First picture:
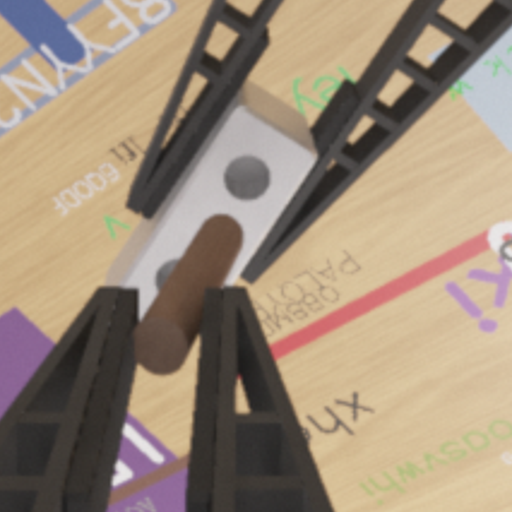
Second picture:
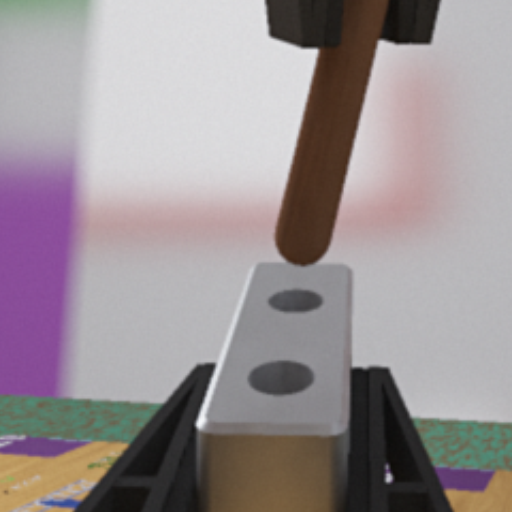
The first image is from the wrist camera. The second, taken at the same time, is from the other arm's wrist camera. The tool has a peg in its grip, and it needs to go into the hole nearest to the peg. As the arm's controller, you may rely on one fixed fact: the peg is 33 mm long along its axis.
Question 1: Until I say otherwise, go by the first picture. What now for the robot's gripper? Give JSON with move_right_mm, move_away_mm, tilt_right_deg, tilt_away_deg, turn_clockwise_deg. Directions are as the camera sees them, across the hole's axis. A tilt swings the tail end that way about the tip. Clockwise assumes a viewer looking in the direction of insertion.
{"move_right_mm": 3.5, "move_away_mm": -2.9, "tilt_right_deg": 13, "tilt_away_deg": 4, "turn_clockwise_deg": 0}
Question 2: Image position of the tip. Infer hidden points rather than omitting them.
(226, 229)
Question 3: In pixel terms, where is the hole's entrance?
(247, 178)
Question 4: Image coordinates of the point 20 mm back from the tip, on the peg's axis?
(190, 292)
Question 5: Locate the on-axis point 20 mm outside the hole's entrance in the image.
(251, 237)
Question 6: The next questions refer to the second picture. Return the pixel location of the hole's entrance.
(281, 377)
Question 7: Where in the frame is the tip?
(296, 263)
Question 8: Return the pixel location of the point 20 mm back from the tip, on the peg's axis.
(337, 91)
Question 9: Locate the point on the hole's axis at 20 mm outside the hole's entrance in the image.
(283, 196)
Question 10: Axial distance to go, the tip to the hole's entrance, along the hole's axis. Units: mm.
10.9 mm
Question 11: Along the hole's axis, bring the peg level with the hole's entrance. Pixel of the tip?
(295, 357)
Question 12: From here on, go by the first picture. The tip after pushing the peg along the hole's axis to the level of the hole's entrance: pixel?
(225, 197)
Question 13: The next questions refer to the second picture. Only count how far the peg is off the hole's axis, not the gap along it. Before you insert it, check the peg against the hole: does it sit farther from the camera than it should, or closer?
Farther
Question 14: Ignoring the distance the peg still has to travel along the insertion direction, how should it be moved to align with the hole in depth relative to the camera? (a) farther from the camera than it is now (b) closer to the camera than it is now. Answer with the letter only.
b
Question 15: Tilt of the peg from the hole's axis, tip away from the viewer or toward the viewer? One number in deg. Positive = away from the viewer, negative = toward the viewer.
-4
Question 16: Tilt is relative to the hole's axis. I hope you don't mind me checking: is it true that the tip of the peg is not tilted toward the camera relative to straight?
No
